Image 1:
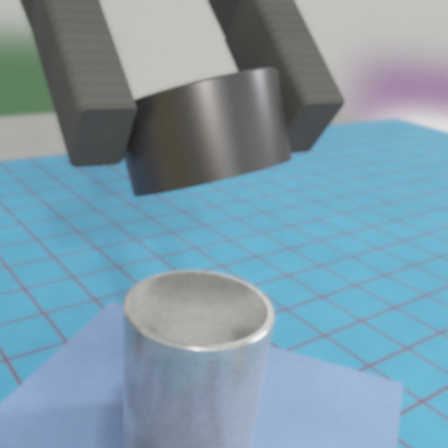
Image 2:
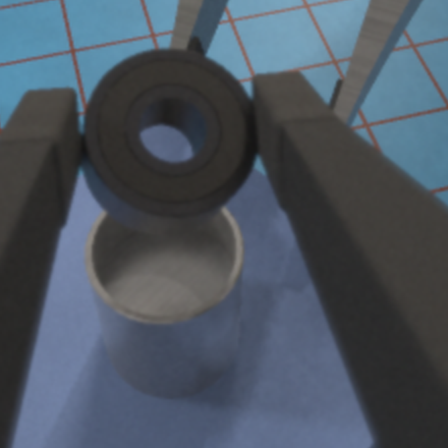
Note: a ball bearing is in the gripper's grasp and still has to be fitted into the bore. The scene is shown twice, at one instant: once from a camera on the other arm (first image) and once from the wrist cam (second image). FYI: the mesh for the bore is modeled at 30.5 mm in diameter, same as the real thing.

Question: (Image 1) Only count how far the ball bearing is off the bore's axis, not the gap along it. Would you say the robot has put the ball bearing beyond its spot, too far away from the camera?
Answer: No

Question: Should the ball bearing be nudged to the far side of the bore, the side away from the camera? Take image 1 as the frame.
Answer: Yes

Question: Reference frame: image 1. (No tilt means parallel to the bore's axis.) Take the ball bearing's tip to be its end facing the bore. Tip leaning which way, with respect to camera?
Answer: Toward the camera.

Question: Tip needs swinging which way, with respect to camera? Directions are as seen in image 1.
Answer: Away from the camera.

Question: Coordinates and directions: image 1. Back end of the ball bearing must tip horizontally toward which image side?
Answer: Right

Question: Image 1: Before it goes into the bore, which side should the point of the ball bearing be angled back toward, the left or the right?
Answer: It should be angled back toward the left.

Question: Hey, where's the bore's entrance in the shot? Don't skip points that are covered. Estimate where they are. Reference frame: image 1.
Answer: (199, 304)

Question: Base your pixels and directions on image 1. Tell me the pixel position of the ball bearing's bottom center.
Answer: (211, 176)

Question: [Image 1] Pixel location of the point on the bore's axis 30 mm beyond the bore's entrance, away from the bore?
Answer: (211, 169)

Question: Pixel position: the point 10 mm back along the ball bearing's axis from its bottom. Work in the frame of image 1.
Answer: (199, 120)

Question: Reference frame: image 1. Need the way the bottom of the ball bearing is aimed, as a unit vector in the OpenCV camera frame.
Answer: [0.22, 0.92, 0.32]

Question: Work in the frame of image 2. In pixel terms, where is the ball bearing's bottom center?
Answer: (162, 154)

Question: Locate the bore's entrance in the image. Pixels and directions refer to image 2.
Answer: (163, 248)

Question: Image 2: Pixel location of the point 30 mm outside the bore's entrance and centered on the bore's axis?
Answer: (155, 164)

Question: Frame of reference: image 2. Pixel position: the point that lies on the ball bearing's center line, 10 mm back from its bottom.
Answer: (169, 138)

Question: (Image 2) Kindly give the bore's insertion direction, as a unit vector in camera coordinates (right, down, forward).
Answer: [0.02, 0.63, 0.78]

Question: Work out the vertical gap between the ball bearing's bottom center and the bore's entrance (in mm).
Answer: 29

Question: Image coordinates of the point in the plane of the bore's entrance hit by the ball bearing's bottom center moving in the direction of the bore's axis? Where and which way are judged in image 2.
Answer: (168, 236)

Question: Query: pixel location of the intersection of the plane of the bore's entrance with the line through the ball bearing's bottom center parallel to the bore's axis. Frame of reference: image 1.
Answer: (199, 311)
